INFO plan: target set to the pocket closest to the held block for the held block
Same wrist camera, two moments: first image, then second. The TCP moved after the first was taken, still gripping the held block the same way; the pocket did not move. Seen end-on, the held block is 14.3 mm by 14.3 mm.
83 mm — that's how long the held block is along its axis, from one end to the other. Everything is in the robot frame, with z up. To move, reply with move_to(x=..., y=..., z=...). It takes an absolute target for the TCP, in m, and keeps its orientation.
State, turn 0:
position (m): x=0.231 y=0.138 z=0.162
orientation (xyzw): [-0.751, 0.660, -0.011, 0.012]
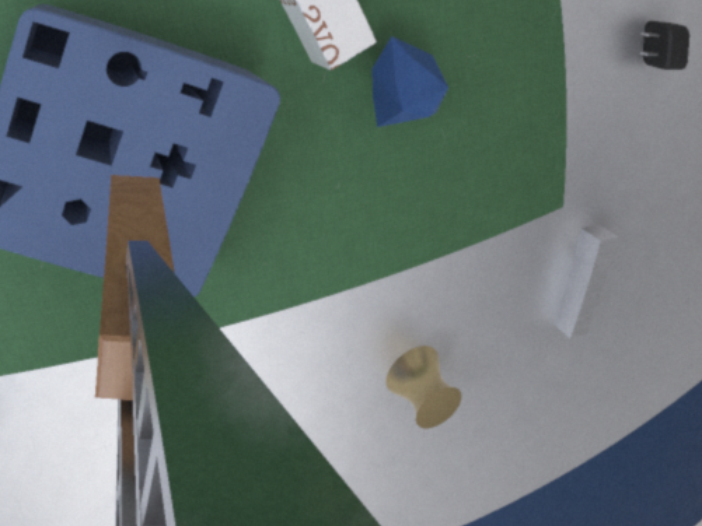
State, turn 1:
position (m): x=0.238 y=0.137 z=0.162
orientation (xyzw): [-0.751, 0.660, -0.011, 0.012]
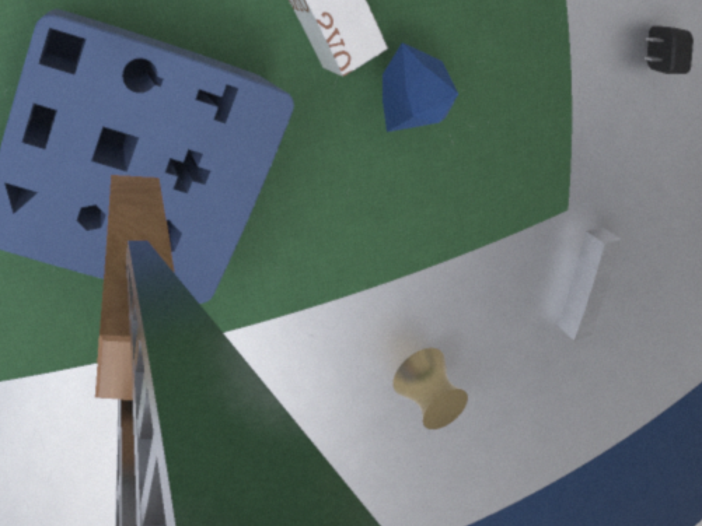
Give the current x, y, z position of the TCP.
x=0.238 y=0.137 z=0.162
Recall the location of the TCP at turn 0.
x=0.231 y=0.138 z=0.162
